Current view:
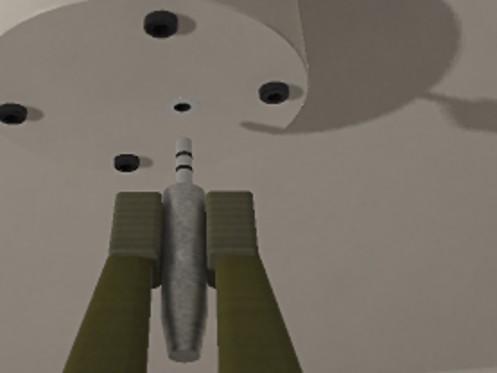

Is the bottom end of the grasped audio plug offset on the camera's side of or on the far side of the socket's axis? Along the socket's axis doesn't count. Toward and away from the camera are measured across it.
far side
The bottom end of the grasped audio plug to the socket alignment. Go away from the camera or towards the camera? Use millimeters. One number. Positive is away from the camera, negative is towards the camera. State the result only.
-2
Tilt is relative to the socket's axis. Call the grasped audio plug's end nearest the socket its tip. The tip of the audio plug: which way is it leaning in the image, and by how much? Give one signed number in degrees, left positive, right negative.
-2°
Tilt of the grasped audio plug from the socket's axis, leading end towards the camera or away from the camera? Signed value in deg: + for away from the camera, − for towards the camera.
9
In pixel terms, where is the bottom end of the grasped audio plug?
(184, 140)
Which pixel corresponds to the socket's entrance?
(182, 107)
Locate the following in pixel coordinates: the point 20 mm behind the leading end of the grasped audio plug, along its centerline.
(184, 220)
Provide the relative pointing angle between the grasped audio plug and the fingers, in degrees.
14
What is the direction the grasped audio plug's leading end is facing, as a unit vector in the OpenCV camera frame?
[0.01, -0.71, 0.70]
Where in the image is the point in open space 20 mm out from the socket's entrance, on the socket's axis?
(185, 190)
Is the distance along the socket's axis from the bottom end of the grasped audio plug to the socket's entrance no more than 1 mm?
no
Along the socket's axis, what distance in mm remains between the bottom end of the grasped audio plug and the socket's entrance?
7 mm
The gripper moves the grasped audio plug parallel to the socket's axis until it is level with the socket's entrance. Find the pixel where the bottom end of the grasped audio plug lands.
(183, 111)
